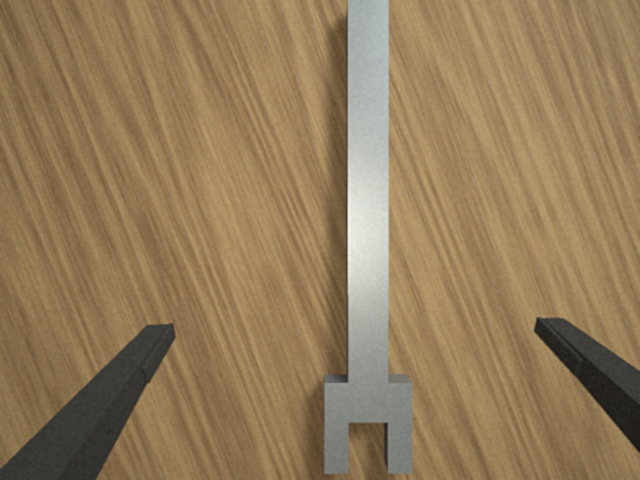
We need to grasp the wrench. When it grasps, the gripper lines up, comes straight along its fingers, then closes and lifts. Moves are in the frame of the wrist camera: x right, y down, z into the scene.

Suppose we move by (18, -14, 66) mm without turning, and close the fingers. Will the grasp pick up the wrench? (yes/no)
yes

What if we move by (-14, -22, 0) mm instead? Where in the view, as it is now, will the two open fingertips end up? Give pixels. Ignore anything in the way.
(126, 252) and (486, 246)

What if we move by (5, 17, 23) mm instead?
(214, 362) and (512, 357)
